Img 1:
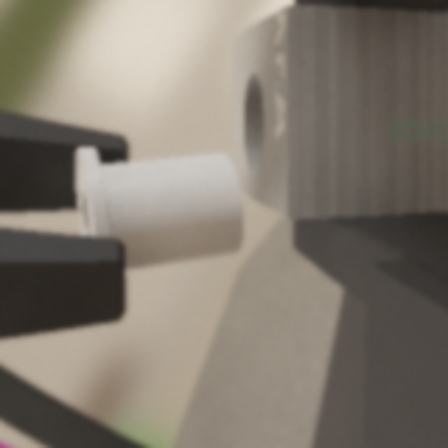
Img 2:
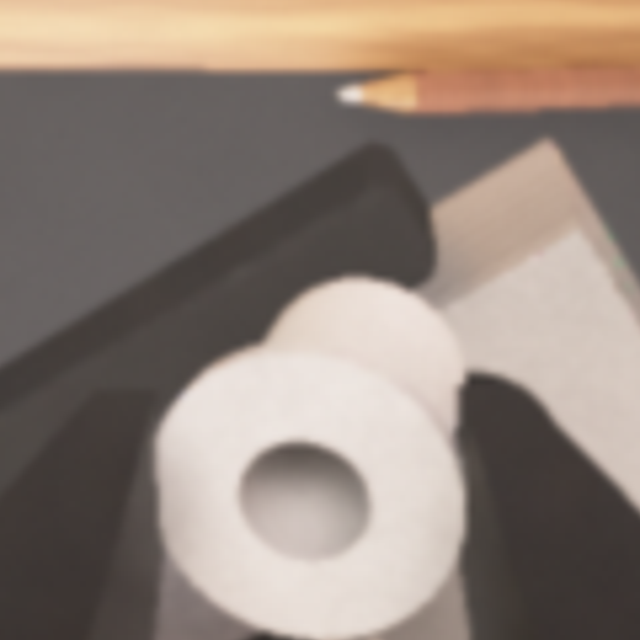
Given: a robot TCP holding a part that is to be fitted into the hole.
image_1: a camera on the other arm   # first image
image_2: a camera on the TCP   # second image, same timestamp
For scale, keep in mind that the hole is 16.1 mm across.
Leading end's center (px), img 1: [226, 204]
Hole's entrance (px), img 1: [252, 123]
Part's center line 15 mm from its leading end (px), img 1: [131, 216]
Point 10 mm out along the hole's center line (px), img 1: [189, 123]
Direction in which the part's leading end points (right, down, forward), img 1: [0.91, -0.08, 0.42]
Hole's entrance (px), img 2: [465, 459]
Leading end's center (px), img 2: [364, 375]
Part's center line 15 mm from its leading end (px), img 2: [325, 458]
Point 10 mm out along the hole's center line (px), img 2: [470, 515]
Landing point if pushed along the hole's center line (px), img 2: [365, 353]
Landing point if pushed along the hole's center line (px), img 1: [255, 203]

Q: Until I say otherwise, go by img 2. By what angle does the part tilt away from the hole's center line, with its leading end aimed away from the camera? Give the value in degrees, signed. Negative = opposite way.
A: 0

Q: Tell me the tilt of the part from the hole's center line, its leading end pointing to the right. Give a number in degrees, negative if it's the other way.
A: 9

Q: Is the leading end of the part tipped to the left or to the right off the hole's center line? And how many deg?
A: 9 deg right

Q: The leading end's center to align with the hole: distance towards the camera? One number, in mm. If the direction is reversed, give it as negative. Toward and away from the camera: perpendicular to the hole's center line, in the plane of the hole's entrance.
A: -9.7

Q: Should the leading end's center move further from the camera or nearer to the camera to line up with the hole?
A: Further

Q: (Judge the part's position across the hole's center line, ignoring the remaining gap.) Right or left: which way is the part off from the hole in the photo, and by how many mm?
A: Left, 8.0 mm
